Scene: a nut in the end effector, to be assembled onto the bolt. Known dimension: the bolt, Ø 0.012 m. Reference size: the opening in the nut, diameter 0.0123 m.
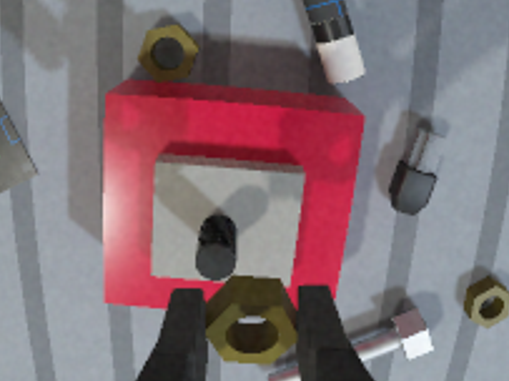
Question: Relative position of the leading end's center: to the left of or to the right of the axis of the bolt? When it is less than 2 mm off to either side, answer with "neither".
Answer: right
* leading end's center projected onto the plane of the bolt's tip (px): [249, 263]

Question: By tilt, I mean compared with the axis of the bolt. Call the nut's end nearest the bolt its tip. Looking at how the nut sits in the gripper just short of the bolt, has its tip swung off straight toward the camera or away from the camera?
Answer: Its tip has swung 12.5° toward the camera.

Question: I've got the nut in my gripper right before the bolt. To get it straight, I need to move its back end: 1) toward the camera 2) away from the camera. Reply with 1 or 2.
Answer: 1
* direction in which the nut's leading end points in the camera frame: [0.00, -0.54, 0.84]

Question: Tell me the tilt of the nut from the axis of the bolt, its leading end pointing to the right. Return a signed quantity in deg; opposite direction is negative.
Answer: -1.0
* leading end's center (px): [251, 305]
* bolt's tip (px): [215, 263]
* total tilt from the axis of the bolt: 12.5 deg
